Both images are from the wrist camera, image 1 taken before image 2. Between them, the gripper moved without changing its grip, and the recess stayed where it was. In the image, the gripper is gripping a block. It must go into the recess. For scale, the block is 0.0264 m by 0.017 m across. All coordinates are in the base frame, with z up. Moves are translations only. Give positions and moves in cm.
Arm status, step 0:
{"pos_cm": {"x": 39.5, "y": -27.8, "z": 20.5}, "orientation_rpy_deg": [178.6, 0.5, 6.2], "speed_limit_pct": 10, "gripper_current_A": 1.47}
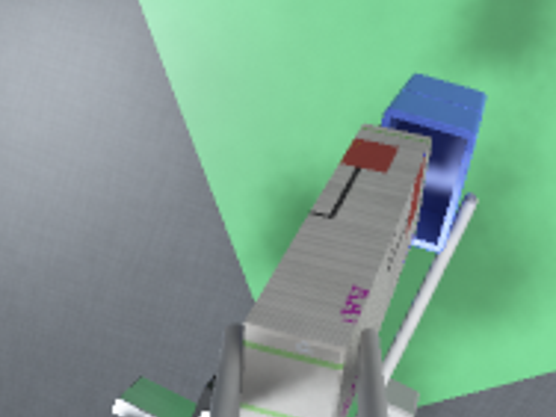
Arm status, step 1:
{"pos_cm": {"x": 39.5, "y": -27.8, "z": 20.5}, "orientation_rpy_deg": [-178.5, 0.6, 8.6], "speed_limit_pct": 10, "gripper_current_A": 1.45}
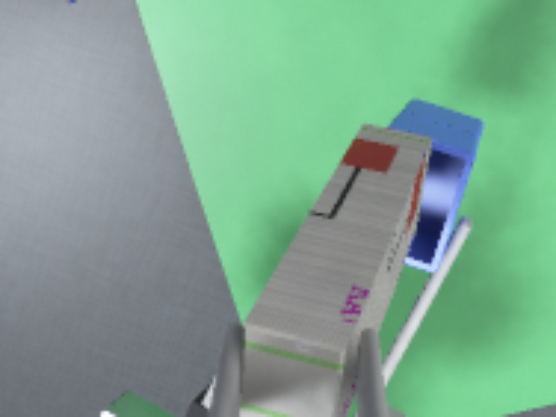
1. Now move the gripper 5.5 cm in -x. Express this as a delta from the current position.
{"x": -5.5, "y": 0.0, "z": 0.0}
